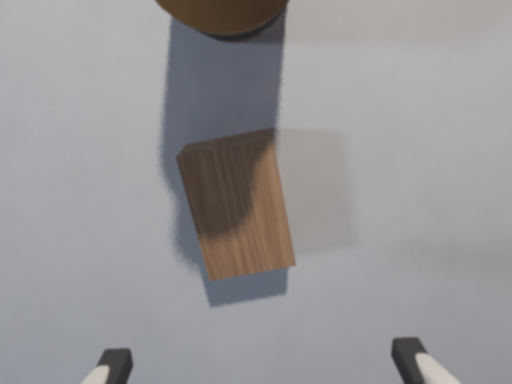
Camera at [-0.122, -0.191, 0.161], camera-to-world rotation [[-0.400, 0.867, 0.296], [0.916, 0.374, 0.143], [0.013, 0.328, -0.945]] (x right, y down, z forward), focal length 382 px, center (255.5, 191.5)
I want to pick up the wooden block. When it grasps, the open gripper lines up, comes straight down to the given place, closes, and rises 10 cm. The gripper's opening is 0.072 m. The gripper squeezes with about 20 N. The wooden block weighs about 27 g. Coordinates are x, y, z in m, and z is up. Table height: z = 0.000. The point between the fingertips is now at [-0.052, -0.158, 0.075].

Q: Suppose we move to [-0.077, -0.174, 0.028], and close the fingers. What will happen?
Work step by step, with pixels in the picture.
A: Open fingertips: [149, 200] and [343, 193]
Their height above the table: 0.028 m
Way in: clear.
Between the pads: nothing. They close 0.005 m short of it.
Answer: The fingers miss it, and close on air.

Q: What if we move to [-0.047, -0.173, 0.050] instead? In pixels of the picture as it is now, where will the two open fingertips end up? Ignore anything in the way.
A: [106, 299] and [319, 291]

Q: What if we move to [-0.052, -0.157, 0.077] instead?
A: [131, 364] and [395, 354]

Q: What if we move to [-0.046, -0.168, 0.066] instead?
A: [103, 339] and [342, 329]
